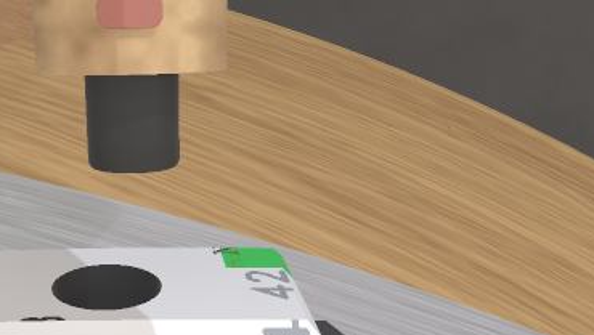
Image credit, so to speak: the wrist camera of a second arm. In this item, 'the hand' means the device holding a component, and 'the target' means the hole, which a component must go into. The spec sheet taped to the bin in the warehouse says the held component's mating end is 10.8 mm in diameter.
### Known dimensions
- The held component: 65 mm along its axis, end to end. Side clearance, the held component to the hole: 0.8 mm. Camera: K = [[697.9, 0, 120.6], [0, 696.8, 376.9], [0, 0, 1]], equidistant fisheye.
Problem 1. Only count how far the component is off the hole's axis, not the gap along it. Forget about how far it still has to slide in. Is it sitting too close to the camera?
No

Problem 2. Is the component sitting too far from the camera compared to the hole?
Yes

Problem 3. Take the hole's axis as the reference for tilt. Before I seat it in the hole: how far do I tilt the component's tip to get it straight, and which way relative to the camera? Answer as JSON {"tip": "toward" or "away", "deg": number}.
{"tip": "away", "deg": 2.6}

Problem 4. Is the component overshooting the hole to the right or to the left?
right

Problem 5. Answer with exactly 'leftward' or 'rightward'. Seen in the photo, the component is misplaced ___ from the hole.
rightward

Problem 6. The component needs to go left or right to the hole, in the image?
Left
